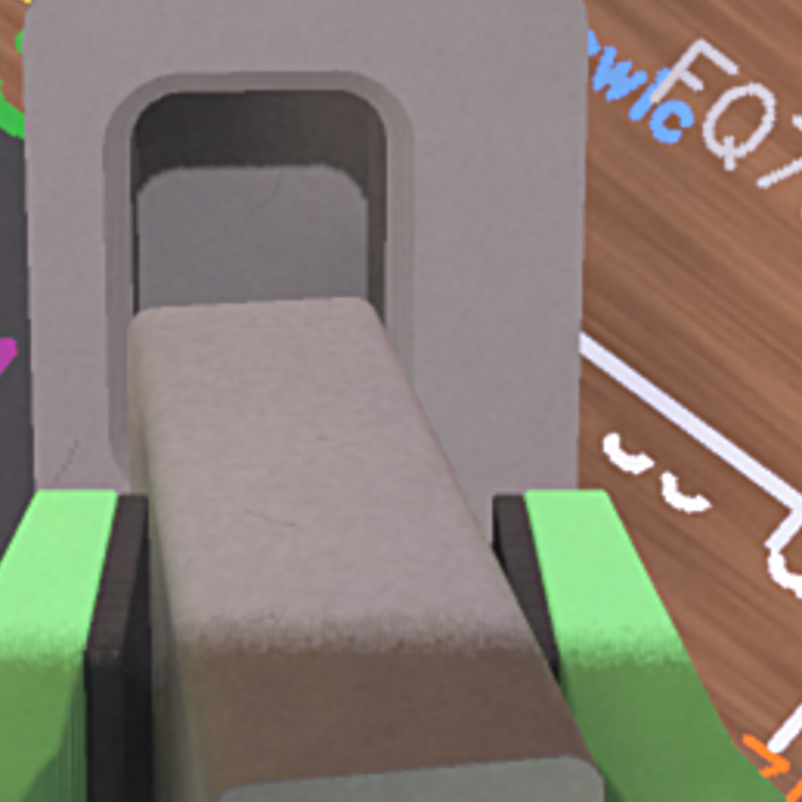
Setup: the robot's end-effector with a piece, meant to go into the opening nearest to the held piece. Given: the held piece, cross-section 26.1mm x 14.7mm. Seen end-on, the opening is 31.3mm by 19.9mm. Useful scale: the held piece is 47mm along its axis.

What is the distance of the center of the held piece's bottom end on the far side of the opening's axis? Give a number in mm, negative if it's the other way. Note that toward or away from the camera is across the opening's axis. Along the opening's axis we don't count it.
-0.7
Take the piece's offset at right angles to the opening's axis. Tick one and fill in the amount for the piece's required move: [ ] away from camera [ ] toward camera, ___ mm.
Away from camera, 0.7 mm
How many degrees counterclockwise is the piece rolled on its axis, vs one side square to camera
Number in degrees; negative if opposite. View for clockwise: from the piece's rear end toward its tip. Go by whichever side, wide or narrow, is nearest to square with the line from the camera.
-13
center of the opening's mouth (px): (260, 292)
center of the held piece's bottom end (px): (254, 510)
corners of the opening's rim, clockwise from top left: (127, 99), (389, 94), (387, 477), (135, 484)
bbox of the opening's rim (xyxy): [127, 94, 389, 484]
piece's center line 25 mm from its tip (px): (317, 752)
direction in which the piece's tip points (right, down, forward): [-0.15, -0.19, 0.97]
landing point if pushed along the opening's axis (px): (239, 285)
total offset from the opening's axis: 1.7 mm
